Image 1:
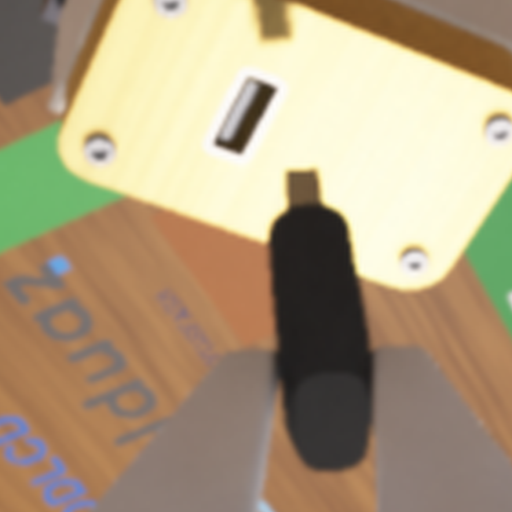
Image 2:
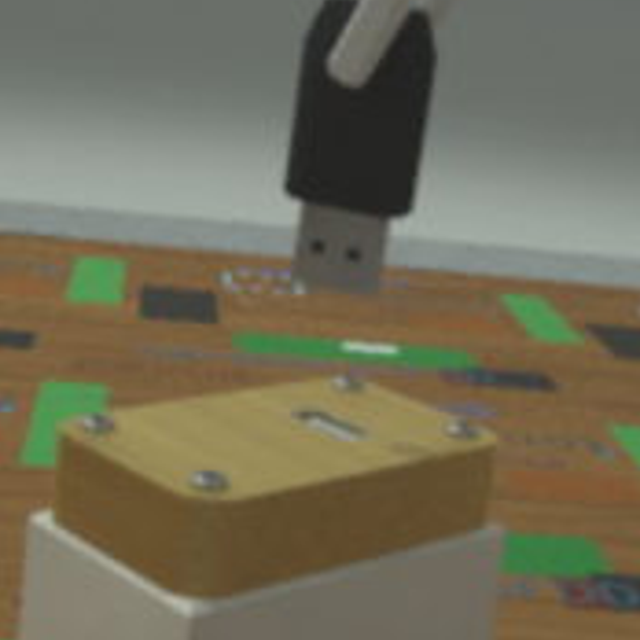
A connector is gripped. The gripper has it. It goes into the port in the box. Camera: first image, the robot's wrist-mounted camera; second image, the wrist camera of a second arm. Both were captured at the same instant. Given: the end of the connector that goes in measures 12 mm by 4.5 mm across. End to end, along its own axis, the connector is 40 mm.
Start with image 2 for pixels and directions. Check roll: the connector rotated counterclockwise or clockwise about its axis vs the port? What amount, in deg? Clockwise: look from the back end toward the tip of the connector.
28.1° counterclockwise

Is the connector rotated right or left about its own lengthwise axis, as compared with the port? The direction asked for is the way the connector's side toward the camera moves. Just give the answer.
Right

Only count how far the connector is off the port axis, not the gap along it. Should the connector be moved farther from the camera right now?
Yes

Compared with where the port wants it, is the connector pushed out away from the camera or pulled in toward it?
Pulled in

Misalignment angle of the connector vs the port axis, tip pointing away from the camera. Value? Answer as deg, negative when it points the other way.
1.9

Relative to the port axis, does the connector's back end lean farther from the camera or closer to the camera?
Closer

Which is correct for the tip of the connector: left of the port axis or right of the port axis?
Left

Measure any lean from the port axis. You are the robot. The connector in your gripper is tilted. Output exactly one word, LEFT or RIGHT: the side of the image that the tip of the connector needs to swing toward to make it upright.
RIGHT
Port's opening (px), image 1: (244, 116)
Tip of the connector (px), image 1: (303, 208)
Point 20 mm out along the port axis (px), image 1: (249, 205)
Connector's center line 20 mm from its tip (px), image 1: (316, 306)
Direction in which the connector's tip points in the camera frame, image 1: [-0.11, -0.64, 0.76]
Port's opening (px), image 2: (329, 423)
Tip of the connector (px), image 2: (334, 286)
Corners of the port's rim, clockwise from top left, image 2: (287, 413), (313, 408), (371, 434), (345, 439)
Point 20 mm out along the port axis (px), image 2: (344, 291)
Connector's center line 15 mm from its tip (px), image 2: (350, 183)
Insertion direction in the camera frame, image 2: [-0.11, 0.98, 0.17]
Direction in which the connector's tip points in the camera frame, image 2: [-0.15, 0.97, 0.20]
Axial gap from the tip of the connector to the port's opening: 22.0 mm
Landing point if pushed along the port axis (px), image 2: (317, 436)
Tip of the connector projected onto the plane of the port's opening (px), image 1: (294, 109)
